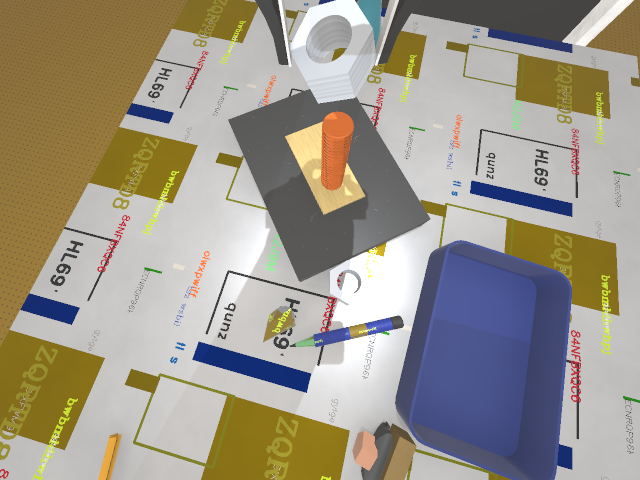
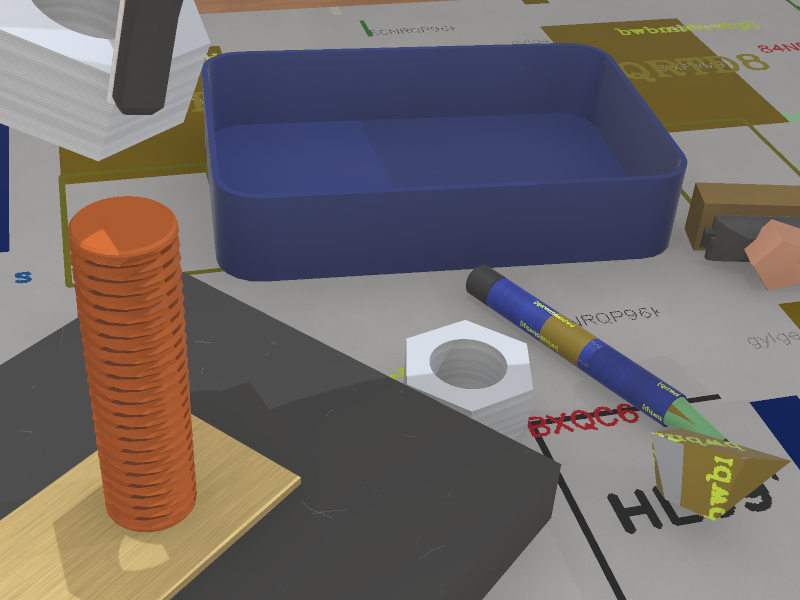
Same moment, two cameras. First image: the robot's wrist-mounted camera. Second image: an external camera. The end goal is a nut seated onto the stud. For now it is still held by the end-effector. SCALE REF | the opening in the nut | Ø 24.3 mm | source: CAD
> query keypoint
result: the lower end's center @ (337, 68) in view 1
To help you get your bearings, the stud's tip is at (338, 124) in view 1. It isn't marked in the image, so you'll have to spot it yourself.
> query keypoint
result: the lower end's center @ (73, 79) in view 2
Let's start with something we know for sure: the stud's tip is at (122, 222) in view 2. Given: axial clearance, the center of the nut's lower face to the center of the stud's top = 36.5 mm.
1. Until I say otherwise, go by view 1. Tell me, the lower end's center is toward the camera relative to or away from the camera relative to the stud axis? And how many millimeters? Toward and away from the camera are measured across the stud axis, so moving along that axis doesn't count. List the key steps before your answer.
View 1: lower end at (337, 68), stud at (338, 124)
View 2: lower end at (73, 79), stud at (122, 222)
Let g be the gap along the axis, d the offset away from view 1's camera, and s the offset to the right in view 1
s ≈ -3.6 mm
In view 1 it looks 29.0 mm out along the axis: 0.65 g + 0.76 d + 0.01 s = 29.0
In view 2 it looks 28.2 mm out along the axis: 0.84 g - 0.09 d + 0.53 s = 28.2
Solving: g = 36.6 mm, d = 6.9 mm
Answer: away, 6.9 mm

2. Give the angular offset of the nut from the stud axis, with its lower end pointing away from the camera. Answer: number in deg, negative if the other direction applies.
14

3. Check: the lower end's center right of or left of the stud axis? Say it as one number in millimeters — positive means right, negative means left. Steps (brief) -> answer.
Lower end at (337, 68), stud at (338, 124)
Gap along the axis ≈ 36.5 mm
Pushed straight on, it lands at (334, 115)
Its miss has a component of 4.9 px left
Scale that way ≈ 1.36 px/mm
Offset = 4.9 / 1.36 = 3.6 mm
Answer: -3.6

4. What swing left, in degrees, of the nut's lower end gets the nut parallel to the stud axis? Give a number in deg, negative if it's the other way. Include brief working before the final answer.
Lower end at (337, 68)
20 mm back along its center line: (328, 40)
If it were straight, that would be at (340, 31)
The difference has a component of 11.7 px left
At about 1.98 px/mm, that's 11.7 / 1.98 = 5.9 mm
Its top leans asin(5.9 / 20) = 17° that way, so its lower end points right
Answer: 17
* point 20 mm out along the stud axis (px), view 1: (340, 102)
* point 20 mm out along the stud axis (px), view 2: (114, 140)
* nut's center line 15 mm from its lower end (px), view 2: (88, 18)
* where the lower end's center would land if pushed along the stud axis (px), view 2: (93, 237)

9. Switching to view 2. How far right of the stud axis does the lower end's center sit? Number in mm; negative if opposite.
-6.4

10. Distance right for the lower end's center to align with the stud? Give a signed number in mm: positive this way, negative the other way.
6.4

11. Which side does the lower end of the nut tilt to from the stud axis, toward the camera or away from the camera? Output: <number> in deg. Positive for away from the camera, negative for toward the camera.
15

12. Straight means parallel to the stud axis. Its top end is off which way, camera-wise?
Toward the camera.
